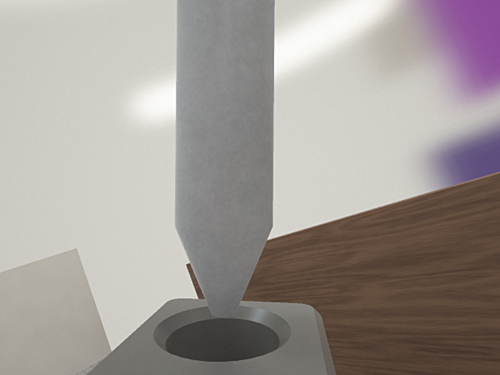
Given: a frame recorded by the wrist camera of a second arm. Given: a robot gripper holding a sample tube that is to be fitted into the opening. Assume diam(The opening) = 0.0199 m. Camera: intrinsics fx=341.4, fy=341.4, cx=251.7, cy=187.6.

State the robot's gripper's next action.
It's lined up and straight, so guide it straight in.
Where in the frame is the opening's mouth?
(223, 327)
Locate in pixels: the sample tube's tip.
(223, 313)
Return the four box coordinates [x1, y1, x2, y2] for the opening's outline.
[165, 308, 279, 355]
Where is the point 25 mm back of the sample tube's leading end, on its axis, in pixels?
(224, 172)
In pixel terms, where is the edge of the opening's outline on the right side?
(279, 326)
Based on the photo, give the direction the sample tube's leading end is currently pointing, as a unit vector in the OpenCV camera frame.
[-0.01, 1.00, -0.01]
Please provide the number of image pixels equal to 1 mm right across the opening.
5.7
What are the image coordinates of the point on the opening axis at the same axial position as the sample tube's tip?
(223, 313)
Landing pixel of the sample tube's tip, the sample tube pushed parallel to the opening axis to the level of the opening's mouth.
(223, 327)
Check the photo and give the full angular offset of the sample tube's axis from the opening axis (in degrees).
0
